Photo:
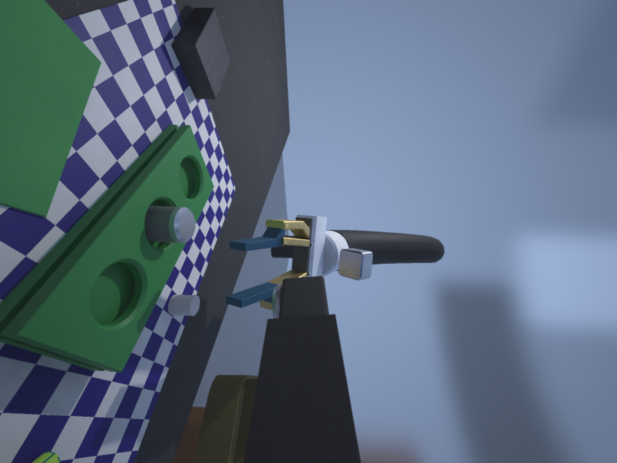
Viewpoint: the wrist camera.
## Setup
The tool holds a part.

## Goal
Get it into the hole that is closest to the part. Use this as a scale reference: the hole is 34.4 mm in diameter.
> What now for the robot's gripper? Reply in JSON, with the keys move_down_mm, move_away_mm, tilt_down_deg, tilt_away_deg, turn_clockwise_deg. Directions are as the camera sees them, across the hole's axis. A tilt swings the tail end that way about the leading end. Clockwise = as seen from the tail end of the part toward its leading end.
{"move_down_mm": -3.3, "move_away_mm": -8.6, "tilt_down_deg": 7, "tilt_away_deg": 0, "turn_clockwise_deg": 0}
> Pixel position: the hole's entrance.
(122, 293)
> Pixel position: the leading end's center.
(275, 306)
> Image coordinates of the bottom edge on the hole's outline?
(113, 326)
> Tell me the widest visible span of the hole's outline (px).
68 px
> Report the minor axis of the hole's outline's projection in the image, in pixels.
47 px
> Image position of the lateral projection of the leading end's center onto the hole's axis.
(273, 300)
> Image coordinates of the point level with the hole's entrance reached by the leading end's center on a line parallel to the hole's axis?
(132, 299)
